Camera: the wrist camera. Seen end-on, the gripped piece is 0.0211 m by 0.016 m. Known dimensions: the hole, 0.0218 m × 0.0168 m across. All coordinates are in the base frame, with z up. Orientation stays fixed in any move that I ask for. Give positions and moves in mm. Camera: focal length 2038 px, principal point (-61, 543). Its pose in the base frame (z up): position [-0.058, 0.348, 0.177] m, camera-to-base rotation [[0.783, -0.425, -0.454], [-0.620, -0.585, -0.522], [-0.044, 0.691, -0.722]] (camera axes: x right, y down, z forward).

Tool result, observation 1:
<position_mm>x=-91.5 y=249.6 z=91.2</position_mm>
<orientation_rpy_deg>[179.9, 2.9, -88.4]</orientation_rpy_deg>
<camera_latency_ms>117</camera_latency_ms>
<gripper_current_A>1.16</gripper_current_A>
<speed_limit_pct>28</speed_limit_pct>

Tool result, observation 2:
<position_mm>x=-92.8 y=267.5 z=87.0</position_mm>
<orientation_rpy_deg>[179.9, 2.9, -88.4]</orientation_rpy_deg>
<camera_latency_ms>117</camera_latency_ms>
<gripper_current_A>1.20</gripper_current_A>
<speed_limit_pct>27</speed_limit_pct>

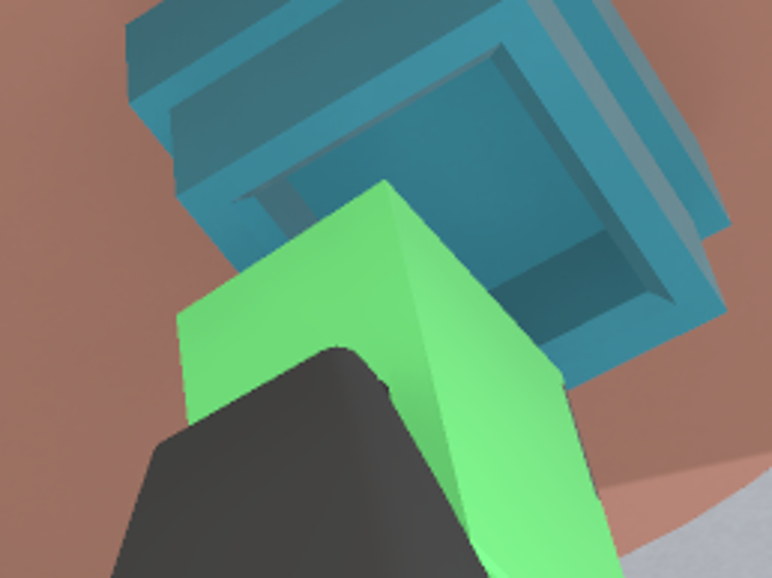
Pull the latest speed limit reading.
27%
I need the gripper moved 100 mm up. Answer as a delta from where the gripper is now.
x=0.0 y=0.0 z=100.0
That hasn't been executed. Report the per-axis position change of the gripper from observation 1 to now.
x=-1.3 y=17.9 z=-4.2
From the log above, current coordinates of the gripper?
x=-92.8 y=267.5 z=87.0
